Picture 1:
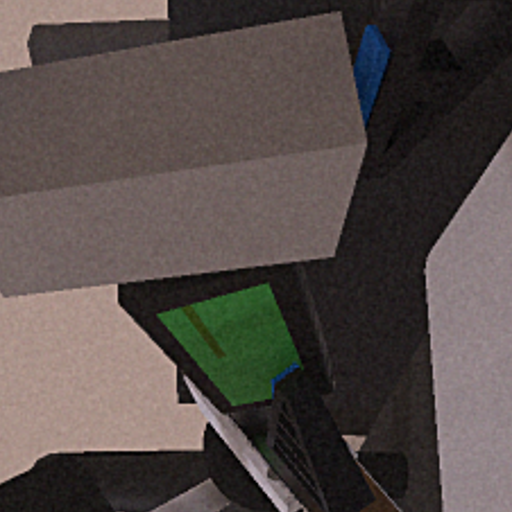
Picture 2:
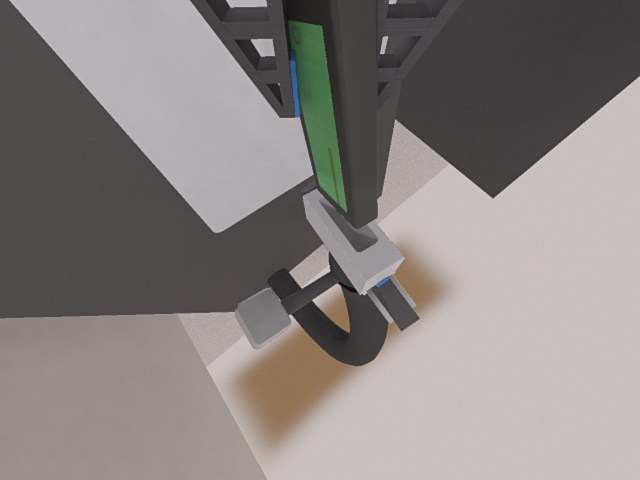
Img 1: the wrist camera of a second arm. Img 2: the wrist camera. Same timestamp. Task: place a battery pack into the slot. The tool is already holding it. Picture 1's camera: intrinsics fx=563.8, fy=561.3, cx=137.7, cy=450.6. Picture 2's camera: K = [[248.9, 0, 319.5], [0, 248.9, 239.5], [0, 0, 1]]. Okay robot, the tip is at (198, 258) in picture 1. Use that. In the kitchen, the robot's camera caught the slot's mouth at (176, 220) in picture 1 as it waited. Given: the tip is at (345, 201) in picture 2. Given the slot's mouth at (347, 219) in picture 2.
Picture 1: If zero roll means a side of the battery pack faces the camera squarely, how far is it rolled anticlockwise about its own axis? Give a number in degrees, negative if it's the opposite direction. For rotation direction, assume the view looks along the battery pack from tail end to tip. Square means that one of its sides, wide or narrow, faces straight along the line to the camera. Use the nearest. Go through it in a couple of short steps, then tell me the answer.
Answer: Across its tip, its midline runs from (116, 283) to (290, 229)
Square to the camera, that would run from (123, 308) to (279, 203)
So it's rolled about 20° anticlockwise
So: 20
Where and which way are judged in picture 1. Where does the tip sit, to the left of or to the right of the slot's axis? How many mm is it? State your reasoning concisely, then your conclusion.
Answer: Tip at (198, 258), slot at (176, 220)
Gap along the axis ≈ 9.8 mm
Pushed straight in, it lands at (195, 218)
Its miss has a component of 18.4 px to the right
Scale that way ≈ 6.74 px/mm
Offset = 18.4 / 6.74 = 2.7 mm
So: 2.7 mm right
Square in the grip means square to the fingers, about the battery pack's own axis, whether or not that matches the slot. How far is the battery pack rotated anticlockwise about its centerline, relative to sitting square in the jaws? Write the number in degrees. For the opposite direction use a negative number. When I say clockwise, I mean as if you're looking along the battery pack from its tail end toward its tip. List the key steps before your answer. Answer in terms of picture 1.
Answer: Across its tip, its midline runs from (116, 283) to (290, 229)
Square in the fingers, that would run from (129, 318) to (271, 194)
So it's rolled about 30° anticlockwise
So: 30
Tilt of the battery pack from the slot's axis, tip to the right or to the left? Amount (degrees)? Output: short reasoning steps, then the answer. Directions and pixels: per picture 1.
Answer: Tip at (198, 258)
50 mm back along its center line: (263, 370)
If it were straight, that would be at (207, 379)
The difference has a component of 56.5 px to the right
At about 4.11 px/mm, that's 56.5 / 4.11 = 13.7 mm
Its tail end leans asin(13.7 / 50) = 16° that way, so its tip points to the left
So: 16 degrees left
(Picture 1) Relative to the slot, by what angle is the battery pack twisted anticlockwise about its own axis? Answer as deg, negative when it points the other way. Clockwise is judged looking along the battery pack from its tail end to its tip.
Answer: -1
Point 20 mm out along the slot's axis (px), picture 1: (185, 293)
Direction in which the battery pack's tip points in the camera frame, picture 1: [-0.41, -0.25, -0.88]
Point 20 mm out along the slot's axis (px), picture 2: (350, 190)
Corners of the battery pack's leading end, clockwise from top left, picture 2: (315, 188), (335, 178), (379, 217), (356, 230)
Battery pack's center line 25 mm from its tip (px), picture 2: (337, 144)
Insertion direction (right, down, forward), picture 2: [0.04, 0.43, 0.90]
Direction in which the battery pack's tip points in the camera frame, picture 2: [0.18, 0.62, 0.76]
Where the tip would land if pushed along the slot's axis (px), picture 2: (343, 214)
